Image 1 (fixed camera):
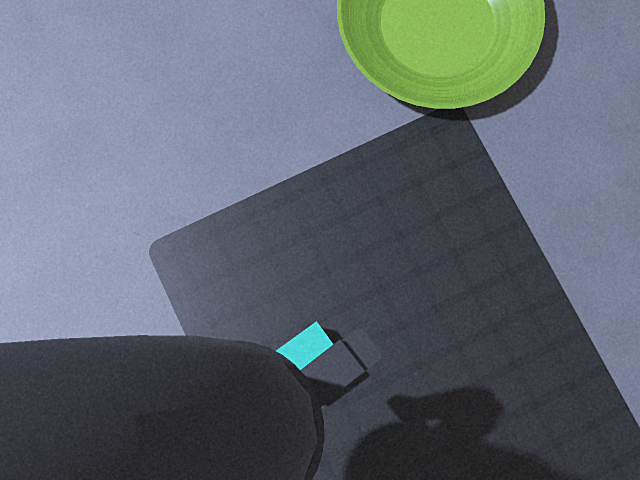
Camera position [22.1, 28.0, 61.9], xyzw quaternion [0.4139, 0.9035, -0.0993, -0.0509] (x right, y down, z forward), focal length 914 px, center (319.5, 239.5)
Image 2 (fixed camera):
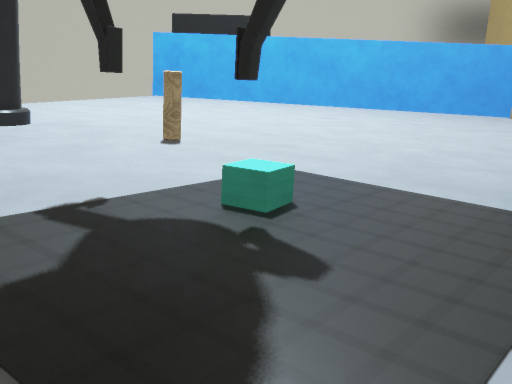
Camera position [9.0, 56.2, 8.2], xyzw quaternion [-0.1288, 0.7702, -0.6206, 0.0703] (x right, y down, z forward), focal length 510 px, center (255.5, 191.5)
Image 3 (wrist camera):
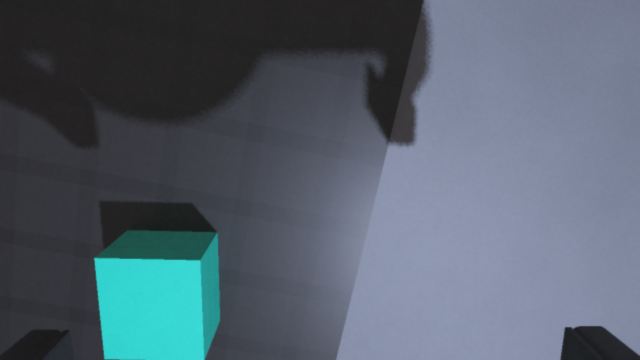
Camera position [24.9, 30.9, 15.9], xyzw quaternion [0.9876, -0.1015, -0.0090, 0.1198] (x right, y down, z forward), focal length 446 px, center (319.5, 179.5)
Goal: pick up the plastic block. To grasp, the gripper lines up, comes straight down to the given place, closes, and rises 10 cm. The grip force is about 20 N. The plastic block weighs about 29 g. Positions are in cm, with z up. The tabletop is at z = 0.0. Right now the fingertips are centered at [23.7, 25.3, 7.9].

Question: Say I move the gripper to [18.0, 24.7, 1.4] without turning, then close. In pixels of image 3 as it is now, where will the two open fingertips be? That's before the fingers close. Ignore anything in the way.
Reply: [23, 285] and [301, 284]

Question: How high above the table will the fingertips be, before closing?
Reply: 1.4 cm

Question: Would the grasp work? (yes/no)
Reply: yes
